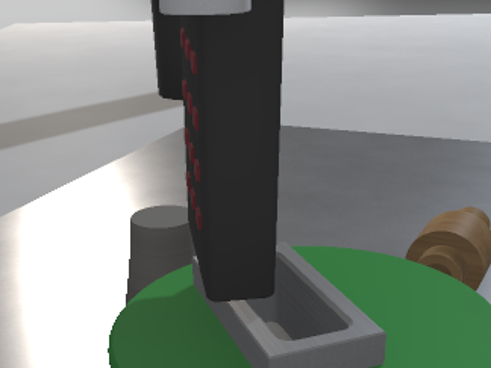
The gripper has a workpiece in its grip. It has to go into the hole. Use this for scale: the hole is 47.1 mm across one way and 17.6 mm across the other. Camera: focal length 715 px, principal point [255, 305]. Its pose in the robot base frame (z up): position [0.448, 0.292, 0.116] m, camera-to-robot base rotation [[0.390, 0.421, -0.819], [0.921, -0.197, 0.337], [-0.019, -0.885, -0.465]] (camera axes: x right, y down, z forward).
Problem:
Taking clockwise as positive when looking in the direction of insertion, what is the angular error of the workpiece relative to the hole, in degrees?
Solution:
10°
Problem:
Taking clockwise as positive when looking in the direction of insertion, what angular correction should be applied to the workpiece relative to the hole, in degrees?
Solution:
-10°
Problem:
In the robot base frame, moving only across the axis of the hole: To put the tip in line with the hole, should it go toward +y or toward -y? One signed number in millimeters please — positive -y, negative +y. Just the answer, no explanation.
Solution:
-8
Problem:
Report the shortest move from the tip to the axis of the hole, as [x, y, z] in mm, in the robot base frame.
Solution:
[15.9, 7.5, 0.0]
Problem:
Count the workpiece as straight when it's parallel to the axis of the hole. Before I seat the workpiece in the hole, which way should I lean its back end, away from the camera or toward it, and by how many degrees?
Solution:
Away from the camera, by 4 degrees.
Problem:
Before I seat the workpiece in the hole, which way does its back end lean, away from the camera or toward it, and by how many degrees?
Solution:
Toward the camera, by 4 degrees.
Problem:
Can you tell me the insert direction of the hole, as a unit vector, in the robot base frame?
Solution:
[0.00, 0.00, -1.00]
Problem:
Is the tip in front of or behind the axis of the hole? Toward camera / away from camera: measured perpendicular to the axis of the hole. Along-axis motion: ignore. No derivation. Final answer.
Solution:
Behind
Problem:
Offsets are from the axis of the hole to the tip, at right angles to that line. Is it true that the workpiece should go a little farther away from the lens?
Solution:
No
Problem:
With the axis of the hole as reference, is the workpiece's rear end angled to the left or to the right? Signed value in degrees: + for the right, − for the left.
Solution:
2
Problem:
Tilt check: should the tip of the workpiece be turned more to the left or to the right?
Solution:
right
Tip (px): [227, 256]
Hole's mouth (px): [278, 290]
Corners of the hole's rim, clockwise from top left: [216, 260], [275, 250], [353, 325], [282, 340]
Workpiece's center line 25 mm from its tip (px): [227, 166]
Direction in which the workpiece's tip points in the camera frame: [-0.01, 0.85, 0.53]
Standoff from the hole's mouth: 5 mm
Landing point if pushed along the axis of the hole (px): [228, 271]
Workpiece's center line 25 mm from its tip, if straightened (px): [224, 164]
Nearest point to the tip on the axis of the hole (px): [278, 274]
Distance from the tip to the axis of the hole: 18 mm
